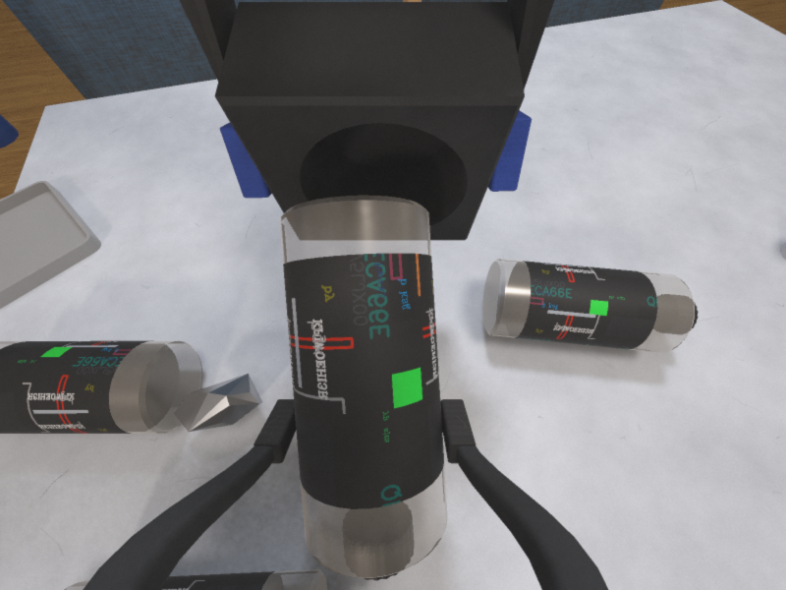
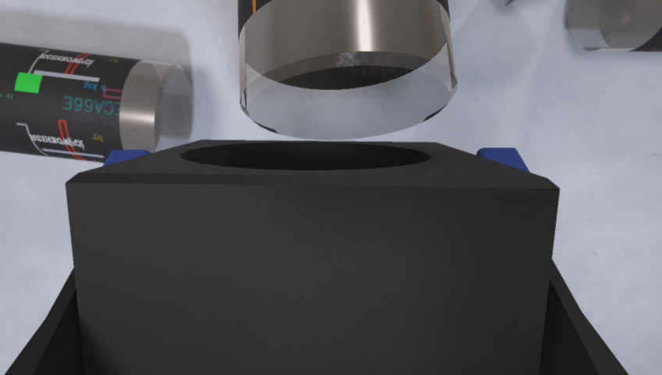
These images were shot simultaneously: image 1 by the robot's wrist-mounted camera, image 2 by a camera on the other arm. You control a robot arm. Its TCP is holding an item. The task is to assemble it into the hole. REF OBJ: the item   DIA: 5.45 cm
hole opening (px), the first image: (384, 192)
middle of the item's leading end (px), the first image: (356, 215)
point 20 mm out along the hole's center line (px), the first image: (383, 237)
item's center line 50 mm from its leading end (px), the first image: (365, 346)
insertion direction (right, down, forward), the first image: [0.00, -0.95, 0.33]
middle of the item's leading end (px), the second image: (347, 111)
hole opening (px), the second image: (306, 152)
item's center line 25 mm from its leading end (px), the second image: (341, 22)
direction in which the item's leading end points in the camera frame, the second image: [0.05, 0.98, -0.18]
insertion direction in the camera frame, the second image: [-0.01, 0.98, 0.18]
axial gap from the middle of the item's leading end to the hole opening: 11 mm
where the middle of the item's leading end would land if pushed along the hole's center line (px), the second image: (347, 152)
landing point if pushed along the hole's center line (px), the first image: (357, 191)
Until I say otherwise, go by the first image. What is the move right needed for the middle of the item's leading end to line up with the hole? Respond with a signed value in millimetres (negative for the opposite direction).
11
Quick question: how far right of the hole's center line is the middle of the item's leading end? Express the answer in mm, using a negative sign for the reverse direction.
-11
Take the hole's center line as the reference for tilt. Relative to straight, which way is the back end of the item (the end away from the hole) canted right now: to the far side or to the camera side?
Far side
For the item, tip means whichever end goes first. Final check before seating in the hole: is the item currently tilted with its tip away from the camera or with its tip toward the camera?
It is tilted with its tip 21° toward the camera.
